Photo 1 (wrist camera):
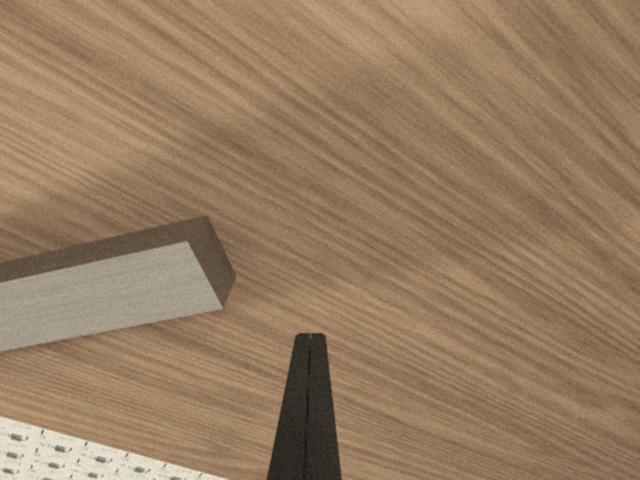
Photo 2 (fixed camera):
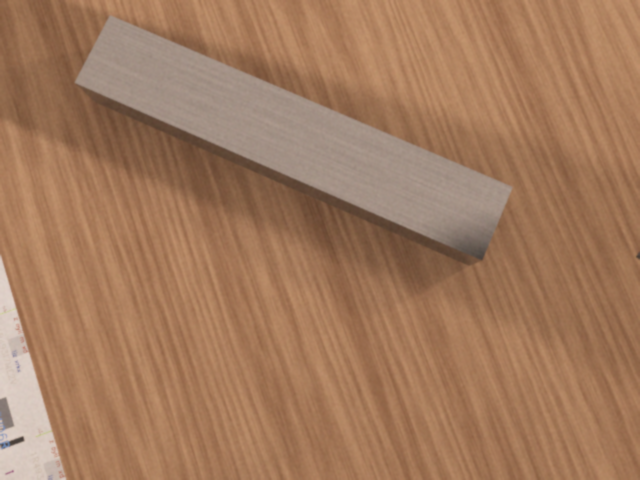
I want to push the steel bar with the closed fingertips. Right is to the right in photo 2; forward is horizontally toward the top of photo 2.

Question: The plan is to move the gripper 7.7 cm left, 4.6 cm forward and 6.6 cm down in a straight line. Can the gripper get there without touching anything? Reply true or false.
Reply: false
